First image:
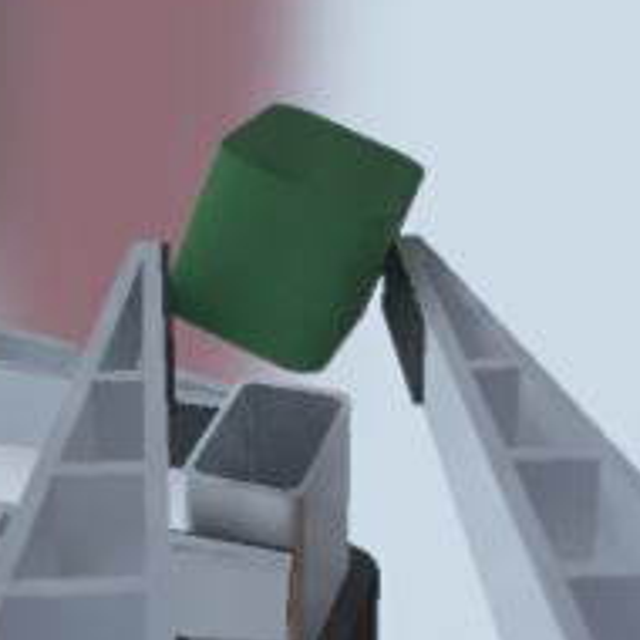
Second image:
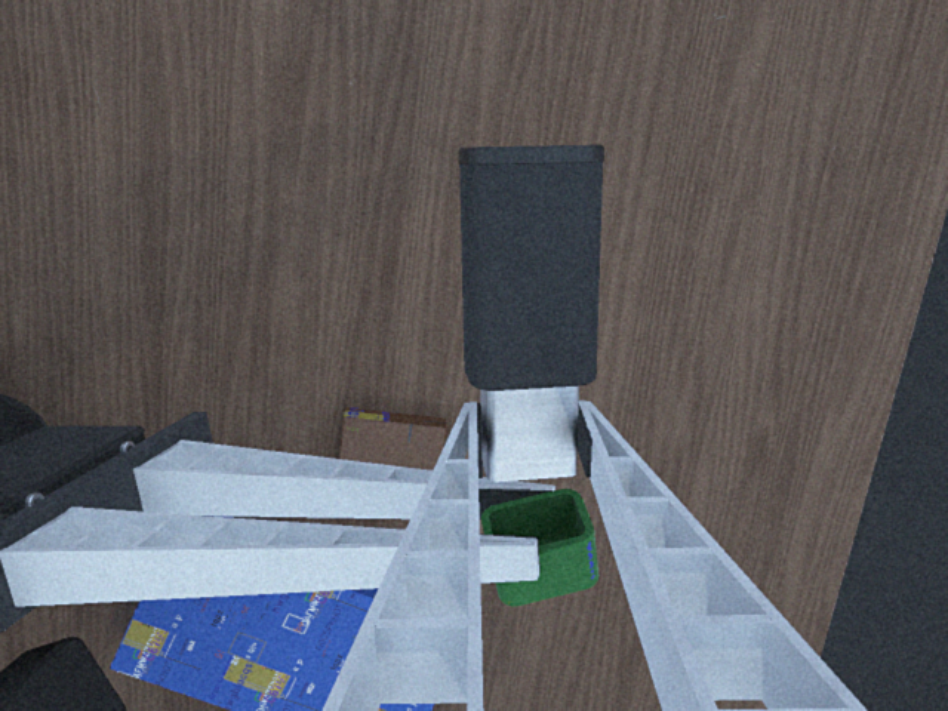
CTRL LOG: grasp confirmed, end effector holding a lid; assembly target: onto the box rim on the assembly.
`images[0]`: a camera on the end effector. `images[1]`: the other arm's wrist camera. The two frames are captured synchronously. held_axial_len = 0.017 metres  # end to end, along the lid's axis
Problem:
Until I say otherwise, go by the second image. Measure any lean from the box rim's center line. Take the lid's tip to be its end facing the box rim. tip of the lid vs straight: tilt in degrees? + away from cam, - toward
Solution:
-20°
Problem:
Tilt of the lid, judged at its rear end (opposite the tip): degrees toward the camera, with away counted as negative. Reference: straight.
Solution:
-20°
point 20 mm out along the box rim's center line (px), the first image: [268, 260]
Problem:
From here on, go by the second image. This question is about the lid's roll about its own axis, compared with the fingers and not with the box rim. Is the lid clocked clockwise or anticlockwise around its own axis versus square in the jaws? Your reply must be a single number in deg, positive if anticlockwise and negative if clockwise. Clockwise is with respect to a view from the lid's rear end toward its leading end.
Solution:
-22
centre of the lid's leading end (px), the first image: [266, 306]
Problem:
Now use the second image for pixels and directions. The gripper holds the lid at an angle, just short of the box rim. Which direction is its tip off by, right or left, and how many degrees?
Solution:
Left, 7 degrees
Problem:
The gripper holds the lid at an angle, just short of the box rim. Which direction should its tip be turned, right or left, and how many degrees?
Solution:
Right, 7 degrees
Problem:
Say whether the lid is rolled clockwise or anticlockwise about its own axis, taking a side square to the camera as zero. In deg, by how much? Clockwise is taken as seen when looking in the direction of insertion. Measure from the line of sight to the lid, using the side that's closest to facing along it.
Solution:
clockwise, 6°
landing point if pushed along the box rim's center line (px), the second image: [536, 467]
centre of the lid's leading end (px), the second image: [536, 522]
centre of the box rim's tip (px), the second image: [528, 466]
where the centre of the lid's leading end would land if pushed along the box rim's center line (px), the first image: [267, 423]
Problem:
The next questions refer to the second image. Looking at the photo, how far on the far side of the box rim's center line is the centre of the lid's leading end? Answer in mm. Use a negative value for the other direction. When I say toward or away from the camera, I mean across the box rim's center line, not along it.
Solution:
-0.4
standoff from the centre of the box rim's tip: 13.9 mm
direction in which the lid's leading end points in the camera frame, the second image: [-0.17, -0.80, -0.58]
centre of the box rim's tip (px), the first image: [269, 433]
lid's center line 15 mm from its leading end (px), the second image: [543, 563]
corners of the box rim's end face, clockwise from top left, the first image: [242, 373], [355, 393], [300, 501], [176, 476]
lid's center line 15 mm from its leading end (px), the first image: [320, 173]
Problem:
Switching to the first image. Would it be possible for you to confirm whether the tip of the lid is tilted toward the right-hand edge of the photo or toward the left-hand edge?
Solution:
It is tilted toward the left-hand edge.
